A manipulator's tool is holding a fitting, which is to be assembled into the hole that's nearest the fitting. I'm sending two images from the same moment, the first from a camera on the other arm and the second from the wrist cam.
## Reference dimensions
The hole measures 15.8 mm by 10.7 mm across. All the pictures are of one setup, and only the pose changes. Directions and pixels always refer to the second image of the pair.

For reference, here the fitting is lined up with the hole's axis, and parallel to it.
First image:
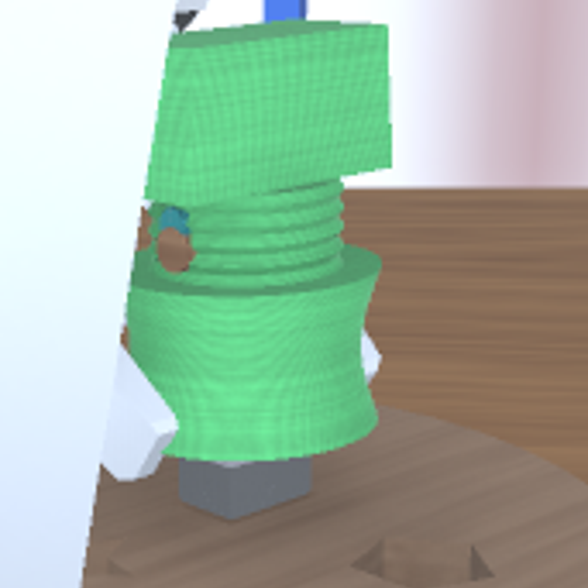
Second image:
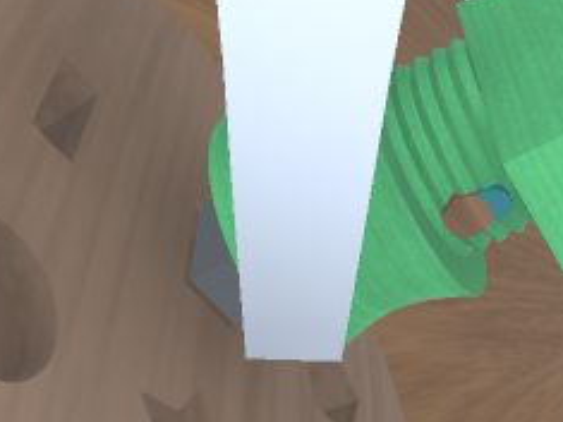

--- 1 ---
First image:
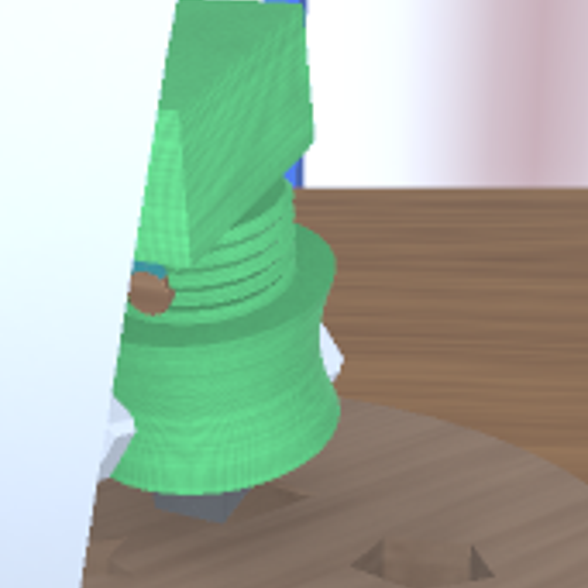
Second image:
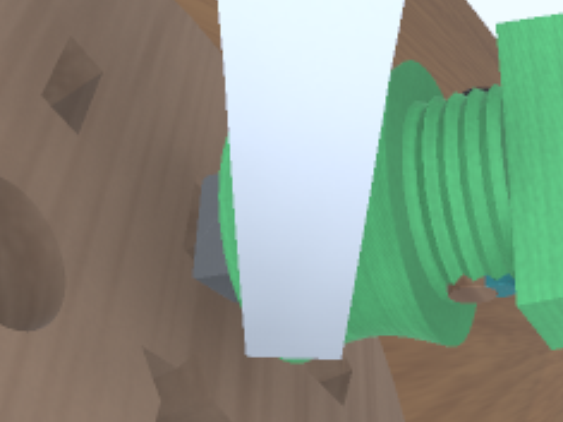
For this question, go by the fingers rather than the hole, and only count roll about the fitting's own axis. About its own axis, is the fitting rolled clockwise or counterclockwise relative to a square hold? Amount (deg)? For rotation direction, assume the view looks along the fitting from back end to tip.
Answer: counterclockwise, 22°

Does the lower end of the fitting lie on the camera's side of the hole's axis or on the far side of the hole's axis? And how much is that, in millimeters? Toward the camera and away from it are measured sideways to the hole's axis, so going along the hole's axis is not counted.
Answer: camera's side, 5 mm
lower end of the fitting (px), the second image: (216, 241)
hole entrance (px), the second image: (214, 235)
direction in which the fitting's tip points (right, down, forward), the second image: [-0.89, 0.15, 0.43]

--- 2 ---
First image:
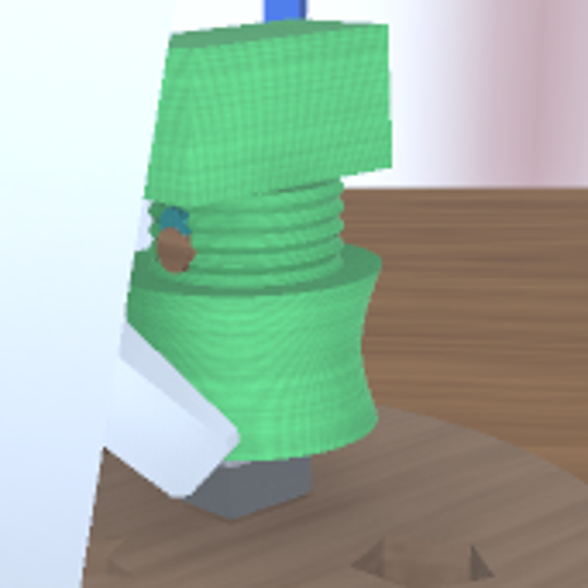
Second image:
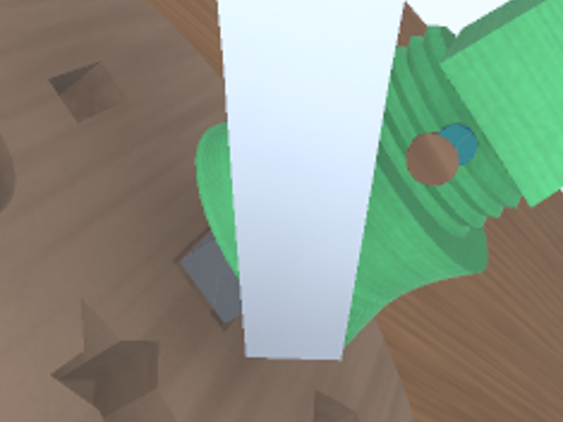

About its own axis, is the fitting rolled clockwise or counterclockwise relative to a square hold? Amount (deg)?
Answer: clockwise, 25°

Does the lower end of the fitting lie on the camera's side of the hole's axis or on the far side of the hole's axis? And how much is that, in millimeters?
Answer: 0 mm
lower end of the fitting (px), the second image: (220, 272)
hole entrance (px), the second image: (219, 273)
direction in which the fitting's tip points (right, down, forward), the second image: [-0.79, 0.48, 0.38]

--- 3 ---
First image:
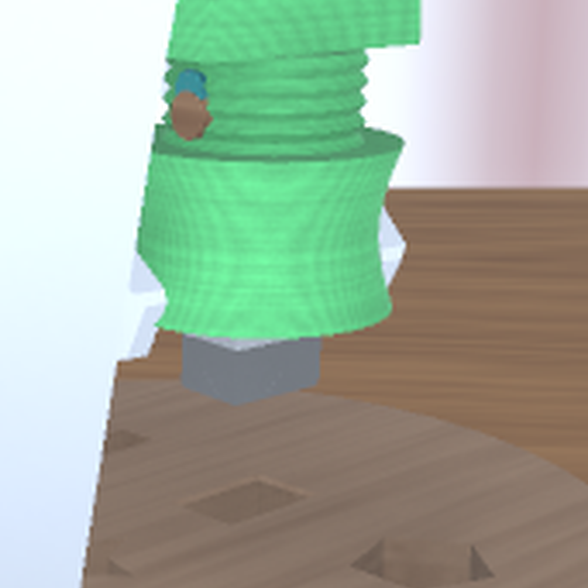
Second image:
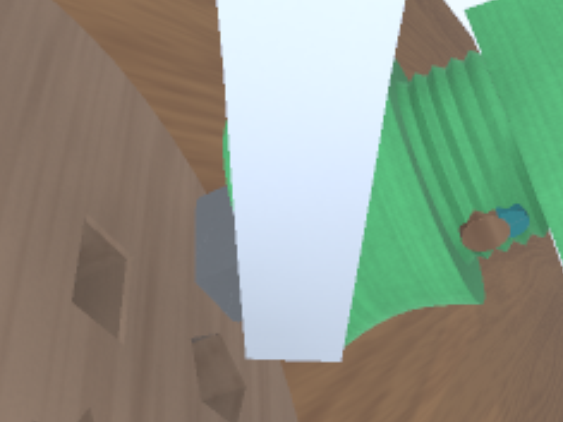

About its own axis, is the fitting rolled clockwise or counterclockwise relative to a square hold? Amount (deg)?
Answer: counterclockwise, 7°

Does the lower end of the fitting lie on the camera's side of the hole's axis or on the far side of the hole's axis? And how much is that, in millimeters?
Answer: far side, 1 mm
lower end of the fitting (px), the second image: (213, 260)
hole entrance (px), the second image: (104, 277)
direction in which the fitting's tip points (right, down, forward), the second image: [-0.89, 0.35, 0.27]
